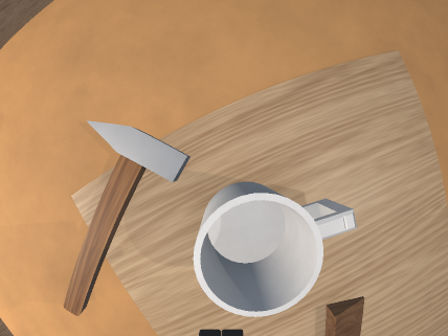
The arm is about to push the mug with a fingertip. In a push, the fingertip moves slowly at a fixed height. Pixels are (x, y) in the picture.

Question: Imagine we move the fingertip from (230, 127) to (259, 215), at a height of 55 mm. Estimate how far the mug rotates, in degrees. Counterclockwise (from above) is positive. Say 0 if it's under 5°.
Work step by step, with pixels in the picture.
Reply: In the picture, it goes mostly down.
The center of mass is at (259, 233). Projected to the push's height, it's at (265, 243).
The push's line passes through the center of mass.
Pushing down, through the center of mass, slides it with almost no turn.
Answer: 0
